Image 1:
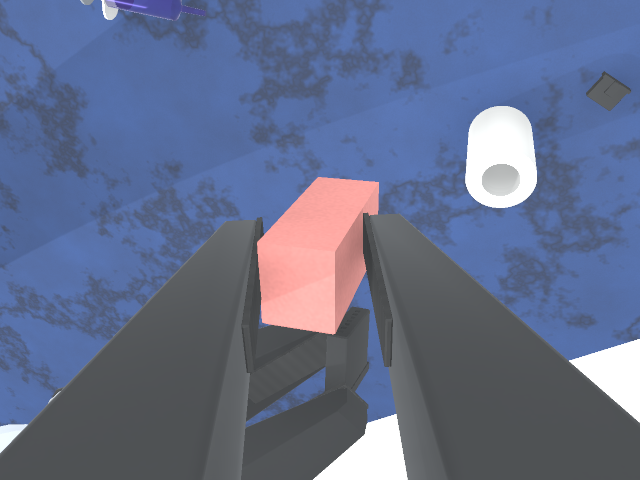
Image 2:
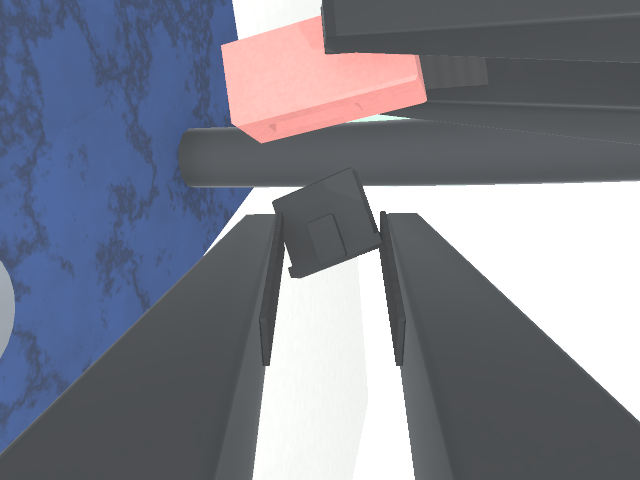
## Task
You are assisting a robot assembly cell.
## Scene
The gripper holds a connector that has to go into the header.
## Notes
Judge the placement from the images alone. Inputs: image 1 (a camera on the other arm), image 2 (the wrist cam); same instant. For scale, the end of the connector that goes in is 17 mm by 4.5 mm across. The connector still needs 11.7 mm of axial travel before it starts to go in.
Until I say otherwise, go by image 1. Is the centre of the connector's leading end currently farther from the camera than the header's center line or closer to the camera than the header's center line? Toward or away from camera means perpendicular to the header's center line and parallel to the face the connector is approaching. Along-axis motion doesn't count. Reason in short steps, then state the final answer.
Image 1: leading end at [349, 320], header at [328, 276]
Image 2: leading end at [314, 186], header at [315, 118]
Let g be the gap along the axis, d the offset away from image 1's camera, and s the offset to the right in image 1
s ≈ 4.3 mm
In image 1 it looks 9.3 mm out along the axis: 0.88 g - 0.47 d + 0.01 s = 9.3
In image 2 it looks -2.3 mm across the axis (right is positive): -1.0 d - 0.02 s = -2.3
Solving: g = 11.7 mm, d = 2.2 mm
Final answer: Farther
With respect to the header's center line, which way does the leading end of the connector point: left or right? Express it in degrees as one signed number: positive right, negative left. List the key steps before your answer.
Leading end at [349, 320]
10 mm back along its center line: [347, 363]
If it were straight, that would be at [349, 359]
The difference has a component of 1.9 px left
At about 4.59 px/mm, that's 1.9 / 4.59 = 0.4 mm
Its rear end leans asin(0.4 / 10) = 2° that way, so its leading end points right
Final answer: 2
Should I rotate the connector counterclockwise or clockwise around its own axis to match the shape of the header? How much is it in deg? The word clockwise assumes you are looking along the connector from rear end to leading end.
3 deg clockwise
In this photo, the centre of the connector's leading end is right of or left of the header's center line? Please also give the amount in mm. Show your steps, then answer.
Leading end at [349, 320], header at [328, 276]
Gap along the axis ≈ 11.7 mm
Pushed straight in, it lands at [350, 271]
Its miss has a component of 21.2 px right
Scale that way ≈ 4.93 px/mm
Offset = 21.2 / 4.93 = 4.3 mm
Final answer: 4.3 mm right
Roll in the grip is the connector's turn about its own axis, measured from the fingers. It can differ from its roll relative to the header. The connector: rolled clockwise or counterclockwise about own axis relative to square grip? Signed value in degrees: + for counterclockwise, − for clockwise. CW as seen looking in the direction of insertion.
20
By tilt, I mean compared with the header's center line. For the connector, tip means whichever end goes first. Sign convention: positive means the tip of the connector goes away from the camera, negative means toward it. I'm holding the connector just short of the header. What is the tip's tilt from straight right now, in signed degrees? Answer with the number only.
10
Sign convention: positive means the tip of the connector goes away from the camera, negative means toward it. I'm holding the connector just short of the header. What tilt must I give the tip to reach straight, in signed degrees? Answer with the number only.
-10
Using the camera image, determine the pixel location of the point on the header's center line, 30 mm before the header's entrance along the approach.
[329, 396]
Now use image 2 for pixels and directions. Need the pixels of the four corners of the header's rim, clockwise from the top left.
[267, 125], [357, 102], [363, 110], [276, 132]
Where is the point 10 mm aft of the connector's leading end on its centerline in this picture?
[330, 234]
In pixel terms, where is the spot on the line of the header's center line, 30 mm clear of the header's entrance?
[340, 276]
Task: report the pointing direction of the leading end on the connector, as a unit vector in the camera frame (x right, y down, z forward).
[-0.31, -0.93, 0.20]
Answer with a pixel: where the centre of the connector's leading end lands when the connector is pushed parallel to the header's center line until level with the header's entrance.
[305, 127]
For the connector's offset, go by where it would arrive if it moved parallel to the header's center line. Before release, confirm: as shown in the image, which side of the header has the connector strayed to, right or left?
Left
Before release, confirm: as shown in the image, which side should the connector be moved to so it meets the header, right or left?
Right
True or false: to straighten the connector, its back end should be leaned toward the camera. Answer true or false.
false
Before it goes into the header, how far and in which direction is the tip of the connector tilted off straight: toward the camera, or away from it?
2° away from the camera
